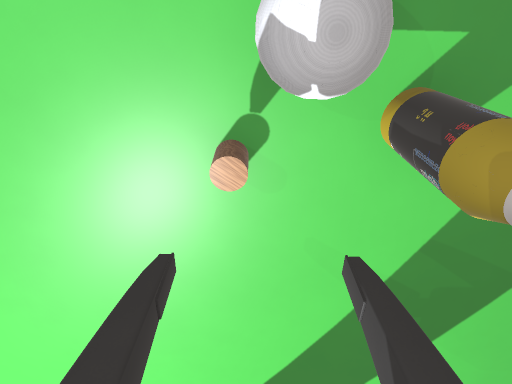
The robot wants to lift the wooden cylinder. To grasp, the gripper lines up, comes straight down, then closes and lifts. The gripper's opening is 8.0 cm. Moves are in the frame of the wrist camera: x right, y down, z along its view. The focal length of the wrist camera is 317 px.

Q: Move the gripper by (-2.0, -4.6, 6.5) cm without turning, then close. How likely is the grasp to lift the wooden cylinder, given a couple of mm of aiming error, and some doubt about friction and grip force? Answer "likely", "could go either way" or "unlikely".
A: could go either way
